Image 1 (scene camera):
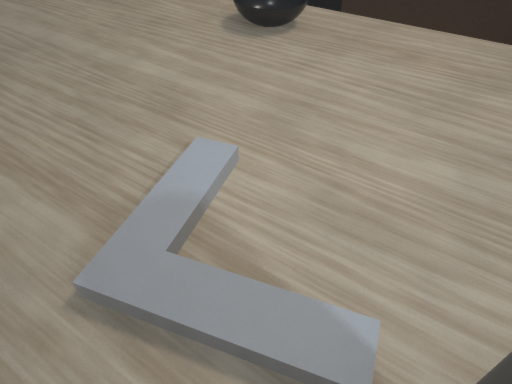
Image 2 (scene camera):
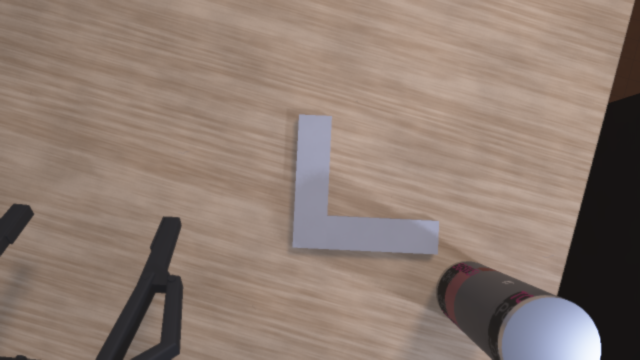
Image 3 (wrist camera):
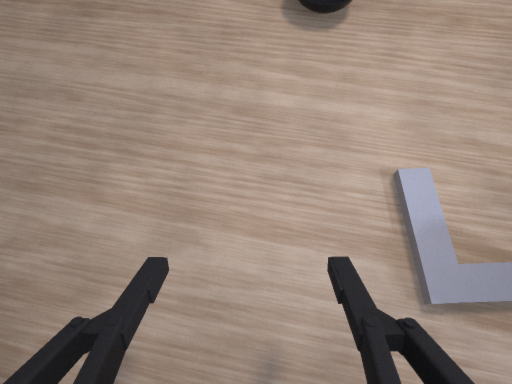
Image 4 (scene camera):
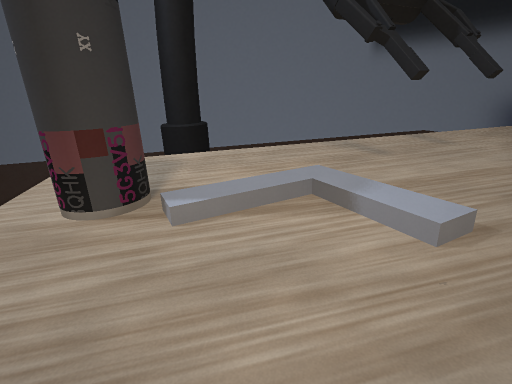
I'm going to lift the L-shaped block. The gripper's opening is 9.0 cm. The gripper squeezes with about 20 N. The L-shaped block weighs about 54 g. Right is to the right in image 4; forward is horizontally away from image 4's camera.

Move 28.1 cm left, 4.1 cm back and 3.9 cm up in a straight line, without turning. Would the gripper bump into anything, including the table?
Yes.
